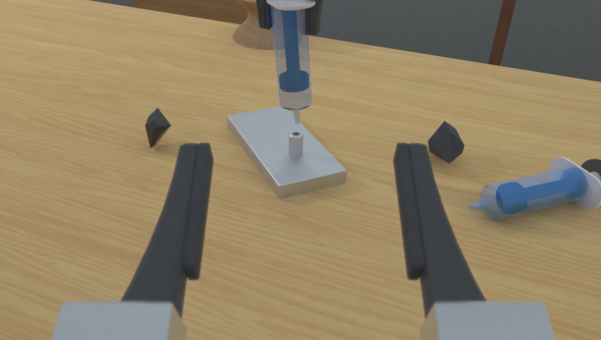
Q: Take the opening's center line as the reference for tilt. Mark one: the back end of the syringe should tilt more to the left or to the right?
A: right
